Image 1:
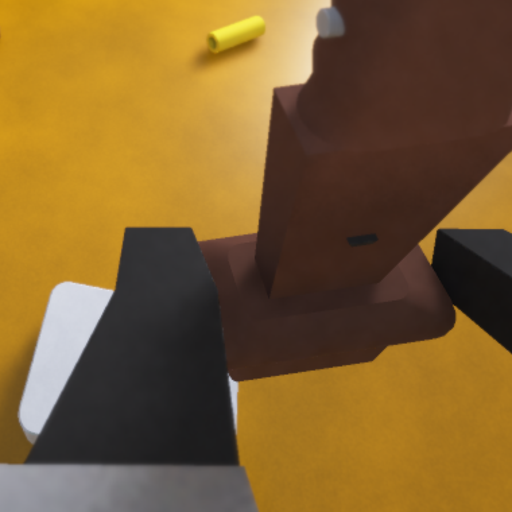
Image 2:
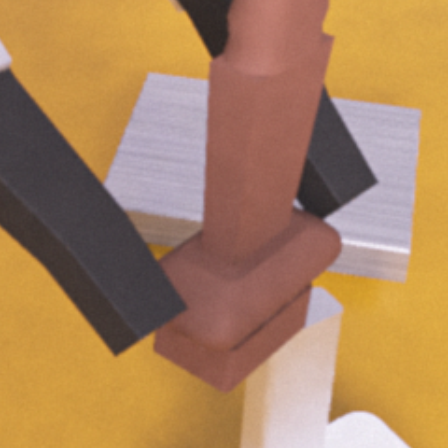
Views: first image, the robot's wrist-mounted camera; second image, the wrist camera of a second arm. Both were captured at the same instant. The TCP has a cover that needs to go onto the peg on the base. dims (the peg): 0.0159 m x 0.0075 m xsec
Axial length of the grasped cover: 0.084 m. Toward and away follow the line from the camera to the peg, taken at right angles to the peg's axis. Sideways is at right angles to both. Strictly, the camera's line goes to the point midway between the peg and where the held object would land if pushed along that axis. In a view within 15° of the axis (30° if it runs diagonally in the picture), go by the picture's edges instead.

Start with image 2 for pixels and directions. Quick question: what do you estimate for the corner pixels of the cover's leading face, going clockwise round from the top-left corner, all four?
[149, 351], [234, 285], [307, 325], [226, 396]
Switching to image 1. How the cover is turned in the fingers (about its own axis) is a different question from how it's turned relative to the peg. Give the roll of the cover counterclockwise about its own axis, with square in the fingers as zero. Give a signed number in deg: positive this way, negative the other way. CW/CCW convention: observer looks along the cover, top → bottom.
7
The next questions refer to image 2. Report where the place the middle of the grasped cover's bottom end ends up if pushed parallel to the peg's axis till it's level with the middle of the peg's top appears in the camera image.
[229, 354]
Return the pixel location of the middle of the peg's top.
[297, 313]
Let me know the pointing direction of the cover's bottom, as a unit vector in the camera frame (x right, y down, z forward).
[-0.10, 0.87, 0.48]
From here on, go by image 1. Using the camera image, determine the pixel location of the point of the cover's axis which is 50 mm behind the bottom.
[384, 135]
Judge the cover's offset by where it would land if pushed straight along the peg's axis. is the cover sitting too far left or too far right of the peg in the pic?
too far right
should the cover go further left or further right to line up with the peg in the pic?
further left
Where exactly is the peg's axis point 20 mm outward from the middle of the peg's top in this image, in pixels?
[205, 275]
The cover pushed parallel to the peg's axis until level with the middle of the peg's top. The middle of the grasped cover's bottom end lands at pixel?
[281, 332]
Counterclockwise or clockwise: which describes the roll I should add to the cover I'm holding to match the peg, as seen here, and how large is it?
Clockwise, 19°.
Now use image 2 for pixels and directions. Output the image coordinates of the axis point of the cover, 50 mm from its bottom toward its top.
[269, 76]
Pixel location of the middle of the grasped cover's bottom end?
[230, 338]
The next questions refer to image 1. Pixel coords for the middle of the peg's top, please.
[187, 325]
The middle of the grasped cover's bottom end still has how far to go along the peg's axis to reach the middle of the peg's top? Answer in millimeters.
3.8 mm
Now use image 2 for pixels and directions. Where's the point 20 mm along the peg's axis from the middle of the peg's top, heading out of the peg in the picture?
[307, 222]
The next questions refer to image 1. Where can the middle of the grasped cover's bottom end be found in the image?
[287, 324]
